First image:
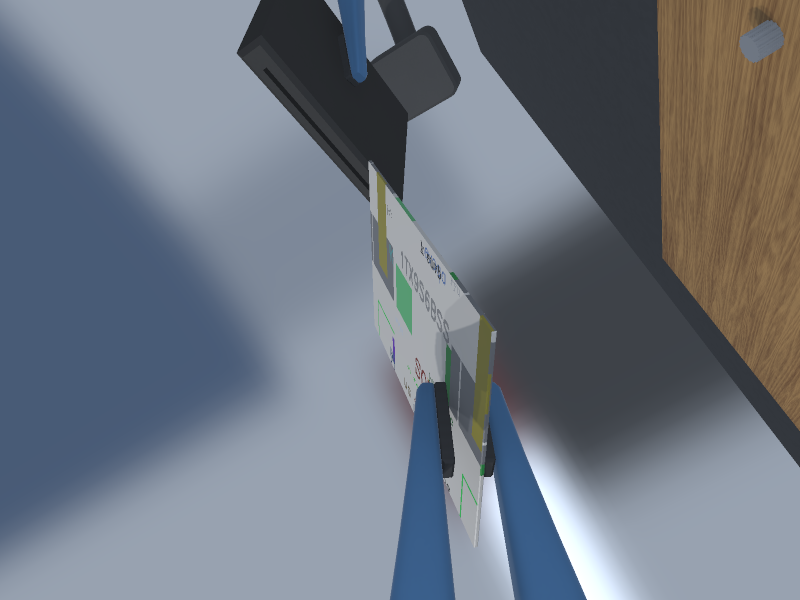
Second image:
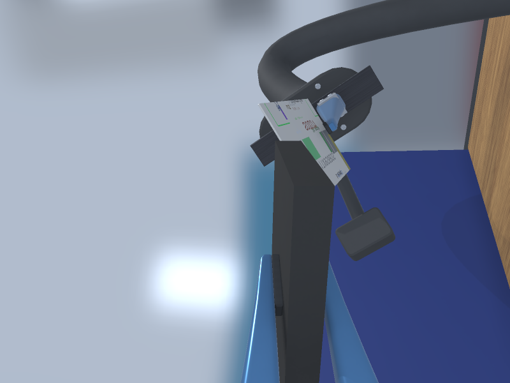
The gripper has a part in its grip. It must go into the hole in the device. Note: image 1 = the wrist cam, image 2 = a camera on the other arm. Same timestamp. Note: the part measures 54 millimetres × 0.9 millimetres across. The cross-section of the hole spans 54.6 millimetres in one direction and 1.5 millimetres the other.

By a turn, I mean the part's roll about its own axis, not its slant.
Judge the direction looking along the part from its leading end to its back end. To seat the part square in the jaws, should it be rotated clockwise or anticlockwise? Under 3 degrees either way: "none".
none
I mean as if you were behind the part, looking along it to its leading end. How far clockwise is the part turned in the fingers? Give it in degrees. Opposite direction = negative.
-1
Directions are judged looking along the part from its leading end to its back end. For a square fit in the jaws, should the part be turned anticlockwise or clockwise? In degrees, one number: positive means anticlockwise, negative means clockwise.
1
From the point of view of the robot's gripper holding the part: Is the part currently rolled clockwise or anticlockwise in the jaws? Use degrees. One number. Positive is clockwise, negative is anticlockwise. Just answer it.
-1
